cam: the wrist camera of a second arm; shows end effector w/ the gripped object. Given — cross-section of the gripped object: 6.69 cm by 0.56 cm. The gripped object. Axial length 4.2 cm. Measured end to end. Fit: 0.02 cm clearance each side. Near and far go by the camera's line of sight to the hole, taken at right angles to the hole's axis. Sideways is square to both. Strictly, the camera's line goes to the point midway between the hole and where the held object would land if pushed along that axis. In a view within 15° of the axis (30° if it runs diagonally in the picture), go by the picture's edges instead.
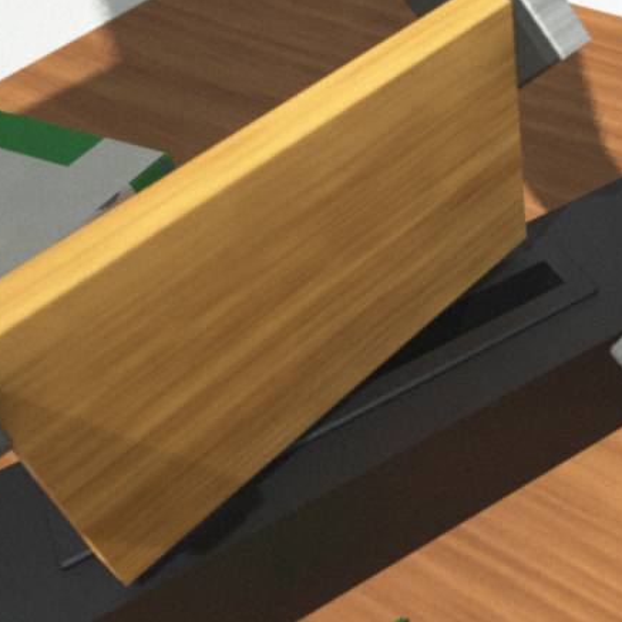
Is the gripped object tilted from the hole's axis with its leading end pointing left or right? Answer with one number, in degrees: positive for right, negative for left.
-1.4

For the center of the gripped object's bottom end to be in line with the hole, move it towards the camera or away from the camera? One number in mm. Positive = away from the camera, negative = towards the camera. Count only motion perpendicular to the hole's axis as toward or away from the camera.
1

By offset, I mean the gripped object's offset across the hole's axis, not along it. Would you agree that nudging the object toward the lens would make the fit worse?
Yes

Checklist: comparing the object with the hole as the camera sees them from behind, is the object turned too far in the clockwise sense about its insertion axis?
No

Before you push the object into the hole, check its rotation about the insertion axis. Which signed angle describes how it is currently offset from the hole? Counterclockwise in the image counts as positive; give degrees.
+18.1°

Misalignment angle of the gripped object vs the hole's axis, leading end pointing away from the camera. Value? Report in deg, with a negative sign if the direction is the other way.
5.6

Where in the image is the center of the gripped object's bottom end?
[342, 374]

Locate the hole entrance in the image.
[341, 377]

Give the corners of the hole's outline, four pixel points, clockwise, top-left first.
[73, 492], [544, 259], [565, 282], [83, 528]

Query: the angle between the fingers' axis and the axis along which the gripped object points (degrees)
48.0 degrees

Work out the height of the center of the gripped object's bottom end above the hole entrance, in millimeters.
2 mm

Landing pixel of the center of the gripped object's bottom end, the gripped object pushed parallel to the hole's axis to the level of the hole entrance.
[346, 385]

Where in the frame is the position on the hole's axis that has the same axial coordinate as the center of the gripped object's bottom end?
[338, 367]
